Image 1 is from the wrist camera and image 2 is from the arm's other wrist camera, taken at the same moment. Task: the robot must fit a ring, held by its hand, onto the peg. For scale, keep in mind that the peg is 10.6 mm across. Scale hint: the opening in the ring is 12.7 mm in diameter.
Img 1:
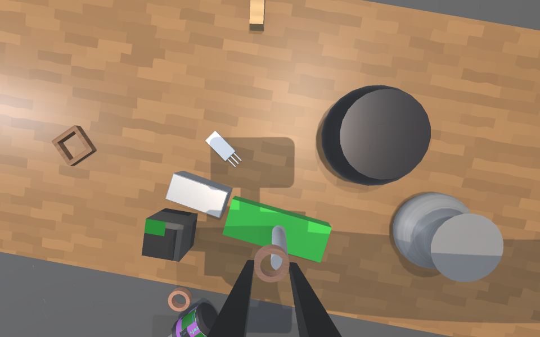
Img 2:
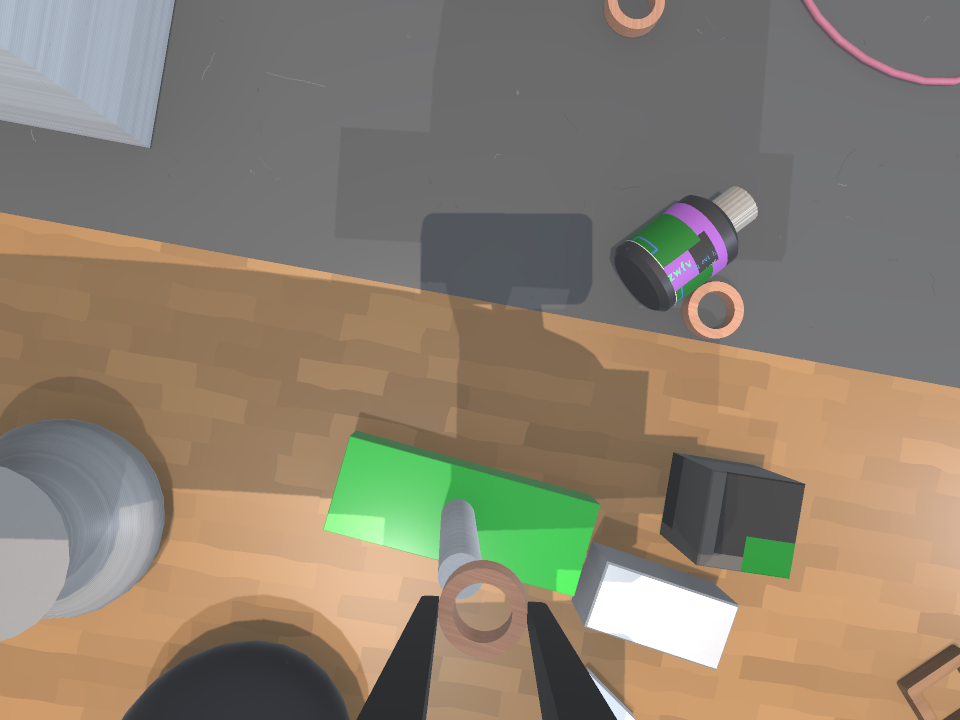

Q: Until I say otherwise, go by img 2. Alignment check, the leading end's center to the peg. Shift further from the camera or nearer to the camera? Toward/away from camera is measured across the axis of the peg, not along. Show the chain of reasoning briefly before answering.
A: Img 2: leading end at (484, 602), peg at (460, 576)
Img 1: leading end at (271, 260), peg at (279, 262)
Let g be the gap along the axis, d the offset away from img 2's camera, and s the offset to the right in img 2
s ≈ 4.6 mm
In img 2 it looks 5.8 mm out along the axis: 0.36 g + 0.93 d - 0.04 s = 5.8
In img 1 it looks -1.0 mm out along the axis: 0.46 g - 0.89 d + 0.05 s = -1.0
Solving: g = 5.6 mm, d = 4.3 mm
Answer: nearer
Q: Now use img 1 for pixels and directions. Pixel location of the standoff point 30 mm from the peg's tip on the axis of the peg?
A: (280, 294)
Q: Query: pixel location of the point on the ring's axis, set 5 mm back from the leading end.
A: (272, 265)
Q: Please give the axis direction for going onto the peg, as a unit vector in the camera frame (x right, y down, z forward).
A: [0.03, -0.09, 1.00]
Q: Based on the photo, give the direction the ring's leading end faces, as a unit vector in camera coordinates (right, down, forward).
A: [-0.11, -0.09, 0.99]
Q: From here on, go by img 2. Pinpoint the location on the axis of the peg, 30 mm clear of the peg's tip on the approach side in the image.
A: (464, 640)
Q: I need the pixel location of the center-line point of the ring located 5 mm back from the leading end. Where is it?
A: (482, 612)
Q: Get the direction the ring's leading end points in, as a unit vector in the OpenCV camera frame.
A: [0.08, -0.01, 1.00]
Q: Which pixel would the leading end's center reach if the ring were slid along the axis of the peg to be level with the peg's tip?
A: (482, 592)
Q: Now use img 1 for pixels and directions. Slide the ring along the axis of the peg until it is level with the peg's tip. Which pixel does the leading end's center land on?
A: (271, 255)
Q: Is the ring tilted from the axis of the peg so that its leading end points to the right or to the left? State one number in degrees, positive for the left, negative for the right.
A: 8
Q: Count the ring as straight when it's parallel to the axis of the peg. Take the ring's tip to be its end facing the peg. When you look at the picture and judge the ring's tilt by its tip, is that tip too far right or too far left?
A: The tip is too far left.
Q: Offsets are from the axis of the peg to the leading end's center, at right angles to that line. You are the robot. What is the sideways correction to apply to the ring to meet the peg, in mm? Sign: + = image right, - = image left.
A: +5.0 mm
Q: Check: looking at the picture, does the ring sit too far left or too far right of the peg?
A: Too far left
